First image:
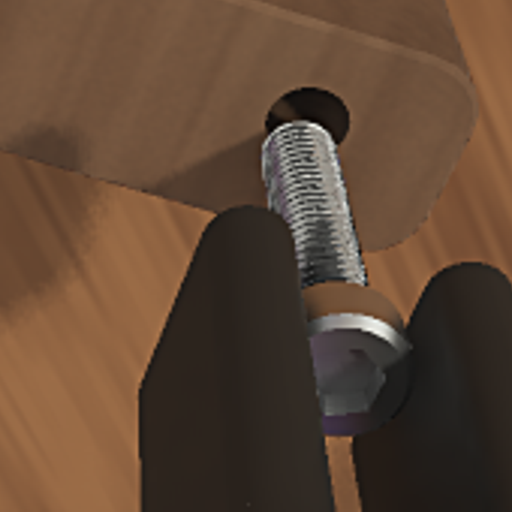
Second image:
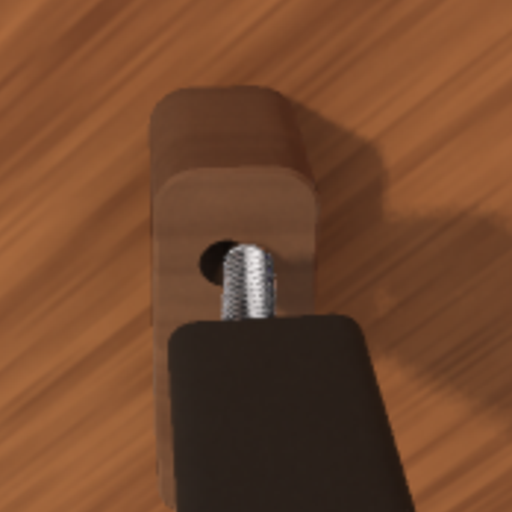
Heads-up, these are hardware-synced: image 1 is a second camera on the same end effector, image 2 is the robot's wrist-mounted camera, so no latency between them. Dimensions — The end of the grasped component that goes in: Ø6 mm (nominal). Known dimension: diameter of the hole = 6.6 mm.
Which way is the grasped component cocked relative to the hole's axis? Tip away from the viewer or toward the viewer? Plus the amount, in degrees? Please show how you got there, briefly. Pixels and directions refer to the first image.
If it were straight, the grasped component would be seen about 36° from end-on
It's seen about 30° from end-on
Its back end leans 36 - 30 = 6° toward the viewer, so its tip points away from the viewer
Answer: Away, 6°
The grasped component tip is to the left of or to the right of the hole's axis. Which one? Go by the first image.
Left
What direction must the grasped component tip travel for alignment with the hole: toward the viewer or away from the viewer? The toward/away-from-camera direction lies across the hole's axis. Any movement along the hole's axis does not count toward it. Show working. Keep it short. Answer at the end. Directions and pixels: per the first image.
The first image: tip at [298, 152], hole at [307, 123]
The second image: tip at [248, 263], hole at [226, 263]
Let g be the gap along the axis, d the offset away from the first image's camera, and s the offset to the right in the first image
s ≈ -1.1 mm
In the first image it looks 2.1 mm out along the axis: 0.58 g + 0.82 d + 0.01 s = 2.1
In the second image it looks 0.3 mm out along the axis: 0.58 g - 0.32 d - 0.75 s = 0.3
Solving: g = 0.4 mm, d = 2.3 mm
Answer: Toward
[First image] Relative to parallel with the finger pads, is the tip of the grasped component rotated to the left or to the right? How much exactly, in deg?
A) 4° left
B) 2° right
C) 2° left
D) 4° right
B
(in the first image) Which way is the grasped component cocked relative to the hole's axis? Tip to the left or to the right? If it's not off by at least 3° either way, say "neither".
neither
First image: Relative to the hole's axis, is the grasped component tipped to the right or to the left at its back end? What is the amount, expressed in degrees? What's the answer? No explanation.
Right, 1°
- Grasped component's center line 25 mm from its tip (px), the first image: [337, 348]
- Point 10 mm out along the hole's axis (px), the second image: [234, 316]
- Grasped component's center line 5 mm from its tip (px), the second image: [248, 290]
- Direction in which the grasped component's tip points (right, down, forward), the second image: [0.08, -0.44, 0.89]
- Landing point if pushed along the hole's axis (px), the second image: [248, 261]
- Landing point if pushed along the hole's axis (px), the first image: [298, 149]
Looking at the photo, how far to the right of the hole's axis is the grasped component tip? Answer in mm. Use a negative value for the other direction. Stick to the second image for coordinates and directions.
2.5
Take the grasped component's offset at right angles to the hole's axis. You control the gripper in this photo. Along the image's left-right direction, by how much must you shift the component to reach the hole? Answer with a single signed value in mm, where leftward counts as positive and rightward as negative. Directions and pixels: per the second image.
+2.5 mm
